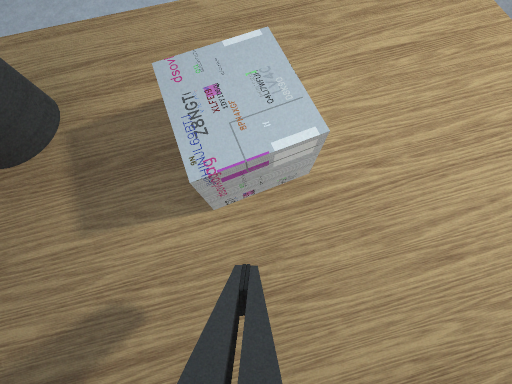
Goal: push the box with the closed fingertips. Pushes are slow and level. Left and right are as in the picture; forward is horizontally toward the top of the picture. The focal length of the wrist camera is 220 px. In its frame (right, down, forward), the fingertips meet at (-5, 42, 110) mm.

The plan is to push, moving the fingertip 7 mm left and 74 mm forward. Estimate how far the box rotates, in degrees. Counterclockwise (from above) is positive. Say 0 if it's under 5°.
0

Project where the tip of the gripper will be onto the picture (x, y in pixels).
(236, 146)

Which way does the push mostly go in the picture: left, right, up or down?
up
